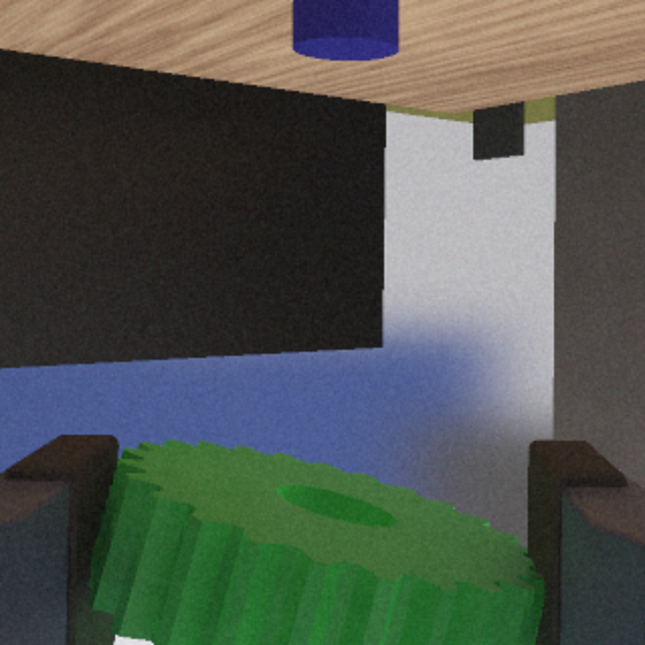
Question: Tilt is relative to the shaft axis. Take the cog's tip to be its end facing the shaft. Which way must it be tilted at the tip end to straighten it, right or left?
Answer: left
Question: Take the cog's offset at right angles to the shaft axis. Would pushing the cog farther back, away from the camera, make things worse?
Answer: No
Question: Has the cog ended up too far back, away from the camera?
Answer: No
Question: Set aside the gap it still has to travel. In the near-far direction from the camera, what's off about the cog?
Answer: It's too near the camera.
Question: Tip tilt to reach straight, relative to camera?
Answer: 2° toward the camera.
